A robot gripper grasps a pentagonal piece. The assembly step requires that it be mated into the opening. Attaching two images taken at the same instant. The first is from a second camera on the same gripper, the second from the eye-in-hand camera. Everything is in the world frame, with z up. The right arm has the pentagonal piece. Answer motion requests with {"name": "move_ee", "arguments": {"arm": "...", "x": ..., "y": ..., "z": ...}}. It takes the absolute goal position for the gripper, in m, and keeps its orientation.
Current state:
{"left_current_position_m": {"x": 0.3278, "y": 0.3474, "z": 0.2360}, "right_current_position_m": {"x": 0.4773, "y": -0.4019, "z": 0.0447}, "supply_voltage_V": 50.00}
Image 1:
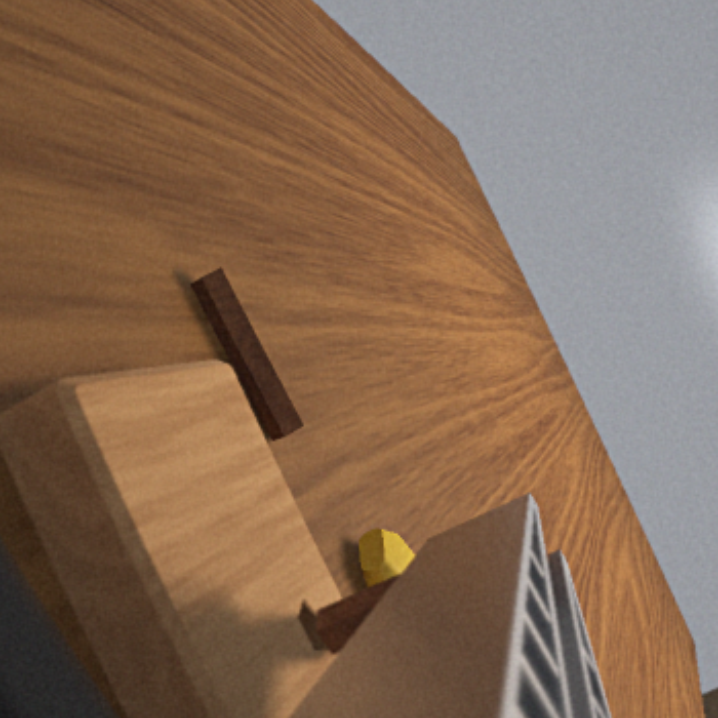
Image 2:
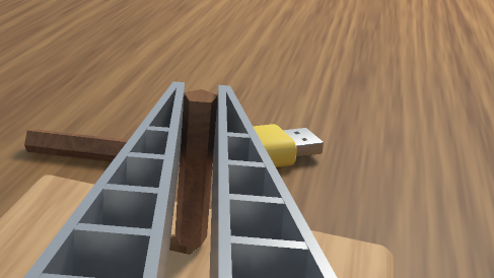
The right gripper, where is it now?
{"x": 0.4773, "y": -0.4019, "z": 0.0447}
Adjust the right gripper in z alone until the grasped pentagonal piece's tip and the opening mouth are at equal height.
{"name": "move_ee", "arguments": {"arm": "right", "x": 0.4773, "y": -0.4019, "z": 0.0430}}
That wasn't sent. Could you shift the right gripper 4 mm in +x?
{"name": "move_ee", "arguments": {"arm": "right", "x": 0.4813, "y": -0.4019, "z": 0.0447}}
